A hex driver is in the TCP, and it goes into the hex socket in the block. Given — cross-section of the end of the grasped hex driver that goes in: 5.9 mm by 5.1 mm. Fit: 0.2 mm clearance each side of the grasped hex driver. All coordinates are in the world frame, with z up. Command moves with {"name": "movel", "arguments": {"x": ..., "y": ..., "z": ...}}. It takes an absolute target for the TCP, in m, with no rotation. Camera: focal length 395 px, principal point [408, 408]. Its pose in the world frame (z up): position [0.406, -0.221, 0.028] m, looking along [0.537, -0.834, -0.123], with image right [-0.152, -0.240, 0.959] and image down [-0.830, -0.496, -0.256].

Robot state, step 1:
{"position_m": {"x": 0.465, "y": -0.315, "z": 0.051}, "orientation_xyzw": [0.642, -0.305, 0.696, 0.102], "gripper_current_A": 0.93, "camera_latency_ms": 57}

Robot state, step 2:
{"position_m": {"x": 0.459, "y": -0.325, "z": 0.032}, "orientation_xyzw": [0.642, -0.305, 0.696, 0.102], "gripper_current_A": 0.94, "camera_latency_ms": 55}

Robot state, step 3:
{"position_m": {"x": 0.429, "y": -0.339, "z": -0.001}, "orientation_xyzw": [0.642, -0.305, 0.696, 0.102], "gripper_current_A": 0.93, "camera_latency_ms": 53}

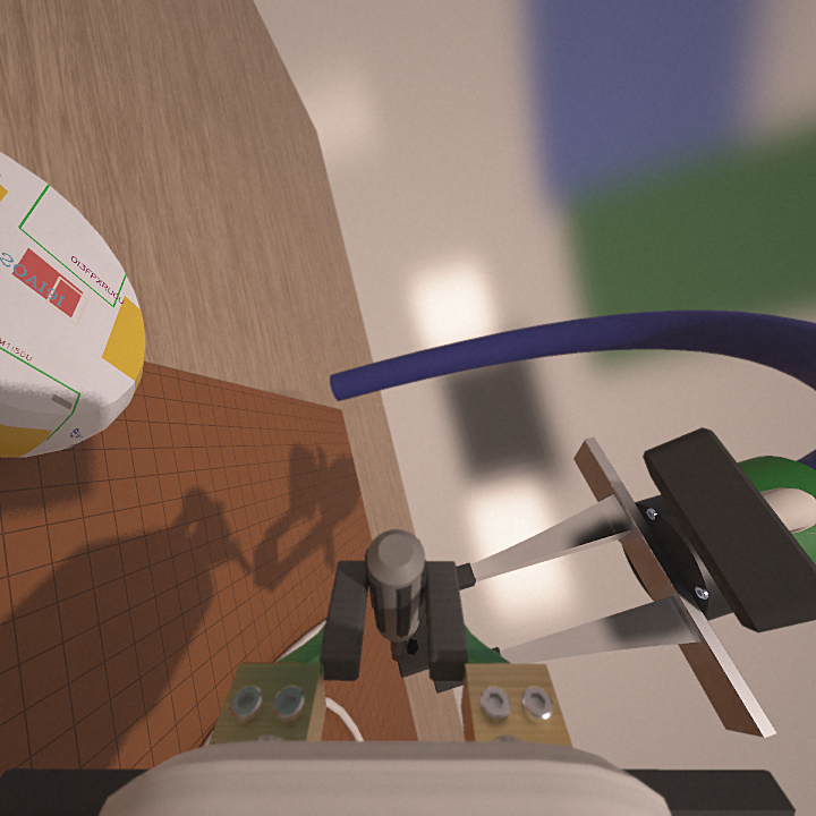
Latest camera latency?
53 ms
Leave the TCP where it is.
{"name": "movel", "arguments": {"x": 0.429, "y": -0.339, "z": -0.001}}
